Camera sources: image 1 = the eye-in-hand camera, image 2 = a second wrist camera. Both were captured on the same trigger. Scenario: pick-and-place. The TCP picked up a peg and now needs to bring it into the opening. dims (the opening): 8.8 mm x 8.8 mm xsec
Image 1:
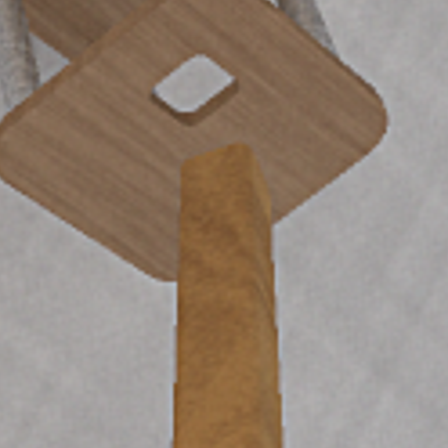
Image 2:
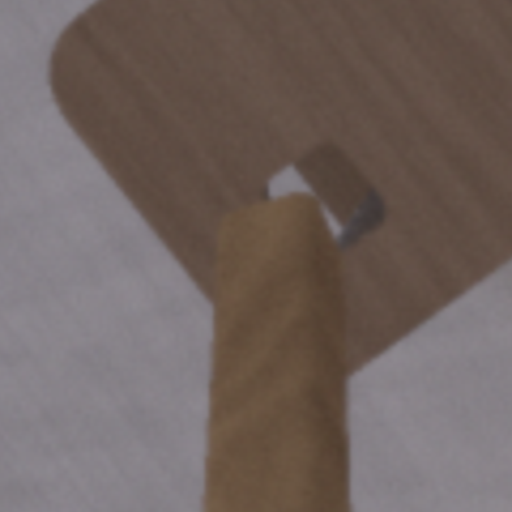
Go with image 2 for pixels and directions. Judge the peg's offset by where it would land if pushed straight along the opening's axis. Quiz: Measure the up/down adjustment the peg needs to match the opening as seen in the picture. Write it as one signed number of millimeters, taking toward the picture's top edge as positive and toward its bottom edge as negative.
-0.8 mm
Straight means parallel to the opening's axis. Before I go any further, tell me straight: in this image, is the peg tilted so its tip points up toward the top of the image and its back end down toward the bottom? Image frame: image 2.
Yes
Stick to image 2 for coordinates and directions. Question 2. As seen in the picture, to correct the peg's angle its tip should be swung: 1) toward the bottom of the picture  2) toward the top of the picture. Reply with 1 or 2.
1
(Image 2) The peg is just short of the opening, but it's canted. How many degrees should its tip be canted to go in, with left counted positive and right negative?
-13°
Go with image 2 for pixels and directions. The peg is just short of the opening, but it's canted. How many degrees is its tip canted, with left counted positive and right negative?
+13°
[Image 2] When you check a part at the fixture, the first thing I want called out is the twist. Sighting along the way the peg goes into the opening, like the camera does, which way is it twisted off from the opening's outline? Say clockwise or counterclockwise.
clockwise
